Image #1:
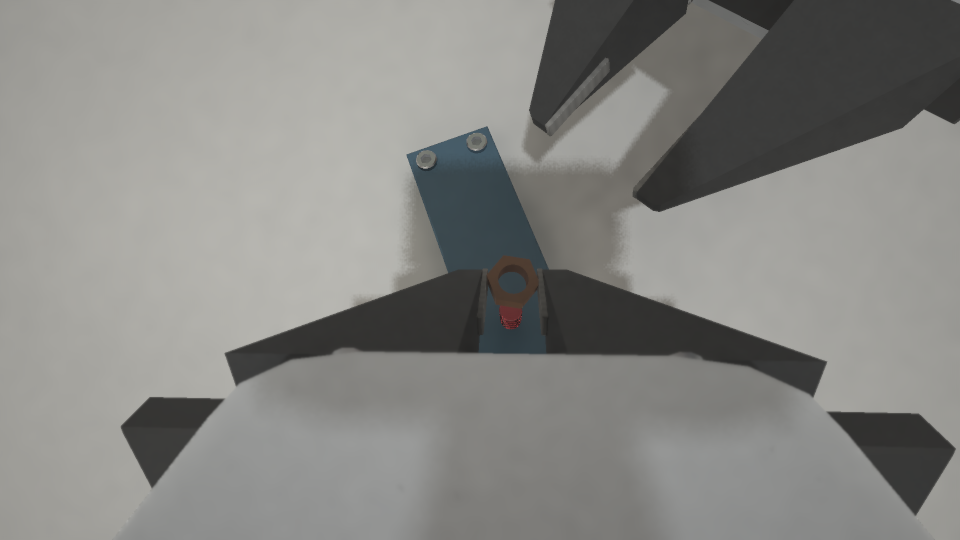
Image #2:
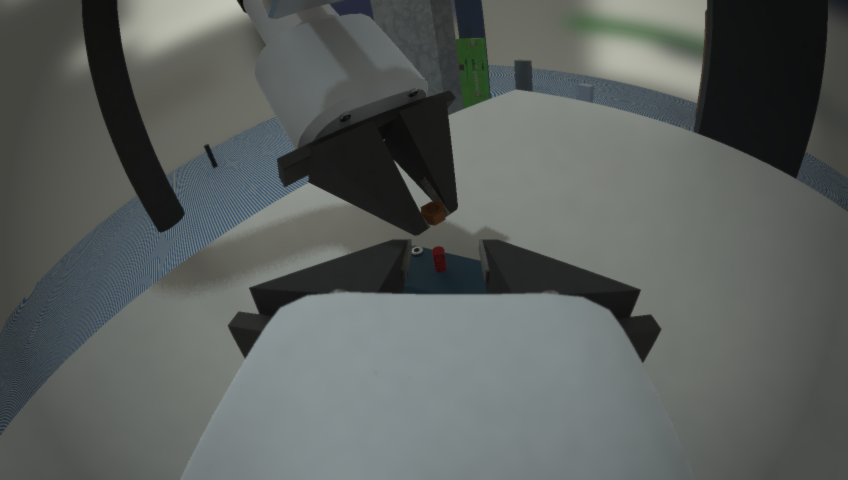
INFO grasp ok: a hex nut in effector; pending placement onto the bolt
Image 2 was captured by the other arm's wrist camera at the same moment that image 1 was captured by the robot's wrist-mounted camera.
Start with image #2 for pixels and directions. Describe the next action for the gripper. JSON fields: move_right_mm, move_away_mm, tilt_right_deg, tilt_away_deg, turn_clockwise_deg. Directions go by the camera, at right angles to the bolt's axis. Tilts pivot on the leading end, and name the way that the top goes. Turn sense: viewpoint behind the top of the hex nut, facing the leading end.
{"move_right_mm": -0.4, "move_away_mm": 1.0, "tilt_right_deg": 3, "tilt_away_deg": 2, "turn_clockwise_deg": 0}
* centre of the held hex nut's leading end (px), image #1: x=511, y=285
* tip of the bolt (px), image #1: x=510, y=309
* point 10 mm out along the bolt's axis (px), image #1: x=510, y=300
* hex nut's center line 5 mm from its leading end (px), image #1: x=513, y=279
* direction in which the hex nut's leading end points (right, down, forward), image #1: [0.01, 0.30, 0.95]
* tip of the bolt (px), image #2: x=438, y=250
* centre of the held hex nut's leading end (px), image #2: x=434, y=218
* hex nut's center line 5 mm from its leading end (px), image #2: x=432, y=208
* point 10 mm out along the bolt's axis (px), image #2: x=435, y=233
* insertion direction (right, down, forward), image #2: [0.14, 0.76, 0.63]
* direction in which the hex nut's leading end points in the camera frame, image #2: [0.19, 0.73, 0.65]
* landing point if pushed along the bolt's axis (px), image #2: x=439, y=251
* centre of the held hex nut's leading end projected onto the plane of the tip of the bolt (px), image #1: x=511, y=305
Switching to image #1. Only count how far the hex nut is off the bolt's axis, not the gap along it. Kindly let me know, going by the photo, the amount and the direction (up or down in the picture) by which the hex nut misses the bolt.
Up, 1.1 mm
